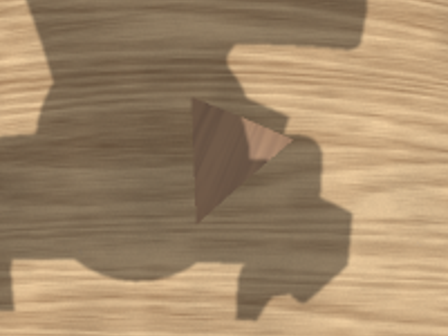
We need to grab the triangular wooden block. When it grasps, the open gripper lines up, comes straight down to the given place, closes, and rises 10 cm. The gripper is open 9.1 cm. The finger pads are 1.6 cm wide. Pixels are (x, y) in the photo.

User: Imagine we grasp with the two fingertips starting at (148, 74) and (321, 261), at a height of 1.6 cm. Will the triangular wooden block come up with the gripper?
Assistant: Yes
